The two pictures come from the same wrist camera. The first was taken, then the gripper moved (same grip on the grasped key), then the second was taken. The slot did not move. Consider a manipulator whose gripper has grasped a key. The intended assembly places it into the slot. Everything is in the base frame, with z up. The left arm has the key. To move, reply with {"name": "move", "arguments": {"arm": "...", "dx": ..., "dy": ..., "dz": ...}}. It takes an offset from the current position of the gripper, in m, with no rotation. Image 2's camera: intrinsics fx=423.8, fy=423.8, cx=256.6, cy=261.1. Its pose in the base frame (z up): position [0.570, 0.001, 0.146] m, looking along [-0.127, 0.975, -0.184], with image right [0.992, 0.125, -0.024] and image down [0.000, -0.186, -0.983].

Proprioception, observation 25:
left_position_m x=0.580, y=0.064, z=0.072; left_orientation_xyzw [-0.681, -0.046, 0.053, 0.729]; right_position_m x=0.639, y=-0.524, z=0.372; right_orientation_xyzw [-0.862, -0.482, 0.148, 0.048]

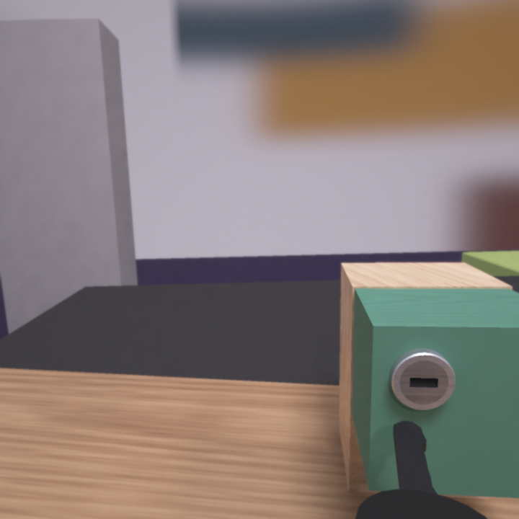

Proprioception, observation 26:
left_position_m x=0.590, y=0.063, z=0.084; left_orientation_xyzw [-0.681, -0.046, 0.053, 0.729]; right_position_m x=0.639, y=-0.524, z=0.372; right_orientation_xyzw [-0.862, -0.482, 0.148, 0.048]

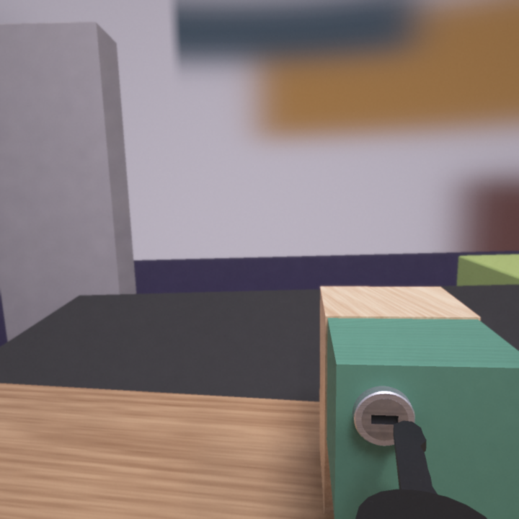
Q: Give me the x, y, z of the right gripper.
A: x=0.639, y=-0.524, z=0.372
